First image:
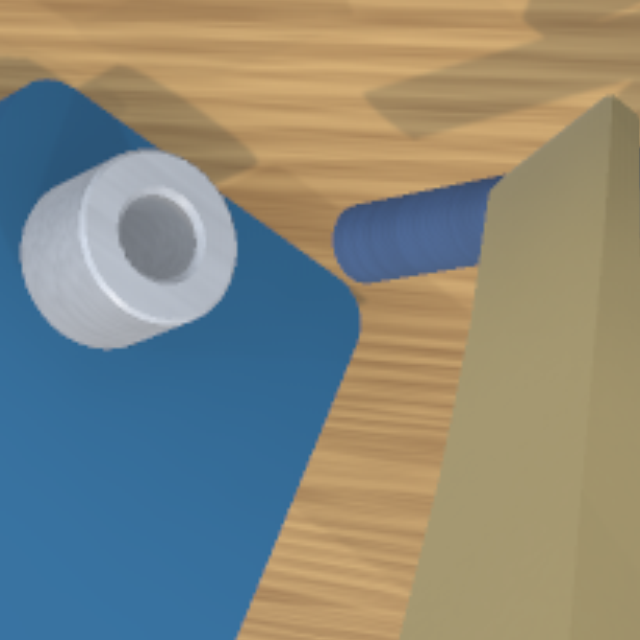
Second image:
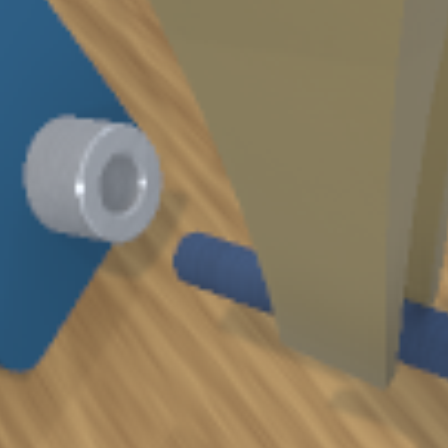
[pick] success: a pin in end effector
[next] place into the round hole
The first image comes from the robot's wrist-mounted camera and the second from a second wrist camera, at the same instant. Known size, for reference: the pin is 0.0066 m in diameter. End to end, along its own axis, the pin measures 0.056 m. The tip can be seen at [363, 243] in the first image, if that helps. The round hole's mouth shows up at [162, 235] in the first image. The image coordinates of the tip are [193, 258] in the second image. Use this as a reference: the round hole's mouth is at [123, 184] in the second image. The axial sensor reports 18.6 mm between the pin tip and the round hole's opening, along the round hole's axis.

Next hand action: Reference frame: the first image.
Swing the pin's tail end 8° up in the image and 2° closer to the camera, pivoting on its tip. Move the pin 7.3 mm up in the image and 5.3 mm closer to the camera. Then push it straight in.
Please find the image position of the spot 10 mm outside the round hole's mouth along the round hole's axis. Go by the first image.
[224, 207]
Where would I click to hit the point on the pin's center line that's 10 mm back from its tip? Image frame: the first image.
[445, 228]
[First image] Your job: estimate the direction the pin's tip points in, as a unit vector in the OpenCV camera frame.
[-0.73, 0.13, 0.67]
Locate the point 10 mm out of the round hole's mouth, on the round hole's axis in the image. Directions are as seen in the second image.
[177, 194]
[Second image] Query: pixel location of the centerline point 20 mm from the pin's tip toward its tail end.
[307, 297]
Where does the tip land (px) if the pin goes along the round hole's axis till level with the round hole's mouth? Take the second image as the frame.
[89, 236]
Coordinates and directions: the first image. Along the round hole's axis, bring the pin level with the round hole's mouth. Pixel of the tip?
[241, 292]
